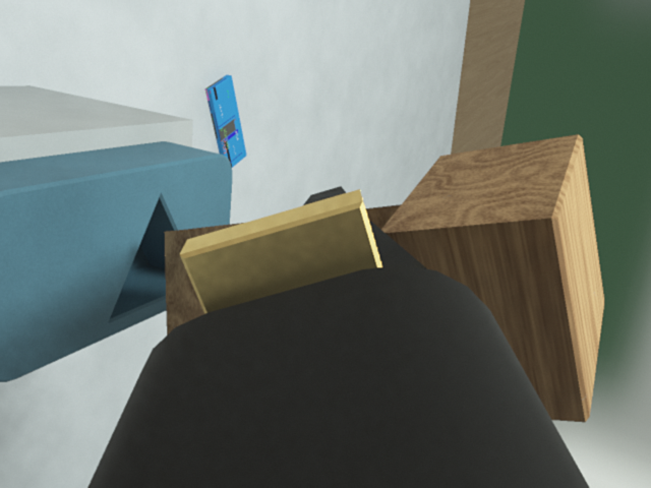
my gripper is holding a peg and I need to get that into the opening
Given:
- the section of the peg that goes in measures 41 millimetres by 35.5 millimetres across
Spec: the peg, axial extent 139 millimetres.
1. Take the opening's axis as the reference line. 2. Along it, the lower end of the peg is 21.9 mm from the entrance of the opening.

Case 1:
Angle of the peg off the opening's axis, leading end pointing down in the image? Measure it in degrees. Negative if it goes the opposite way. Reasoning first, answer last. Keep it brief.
Leading end at (188, 287)
50 mm back along its center line: (300, 282)
If it were straight, that would be at (301, 329)
The difference has a component of 43.2 px up in the image
At about 2.97 px/mm, that's 43.2 / 2.97 = 14.5 mm
Its tail end leans asin(14.5 / 50) = 17° that way, so its leading end points down in the image
Answer: 17
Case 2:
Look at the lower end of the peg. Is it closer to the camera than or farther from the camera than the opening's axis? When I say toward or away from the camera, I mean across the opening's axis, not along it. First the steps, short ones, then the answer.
Leading end at (188, 287), opening at (159, 266)
Gap along the axis ≈ 21.9 mm
Pushed straight in, it lands at (145, 272)
Its miss has a component of 10.9 px closer to the camera
Scale that way ≈ 1.67 px/mm
Offset = 10.9 / 1.67 = 6.5 mm
Answer: closer
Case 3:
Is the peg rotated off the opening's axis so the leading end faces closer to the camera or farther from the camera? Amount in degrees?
9° farther
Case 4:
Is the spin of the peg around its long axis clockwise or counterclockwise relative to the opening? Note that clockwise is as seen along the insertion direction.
counterclockwise
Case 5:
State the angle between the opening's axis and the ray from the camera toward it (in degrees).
50
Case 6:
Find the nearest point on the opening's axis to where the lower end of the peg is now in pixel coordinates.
(202, 281)
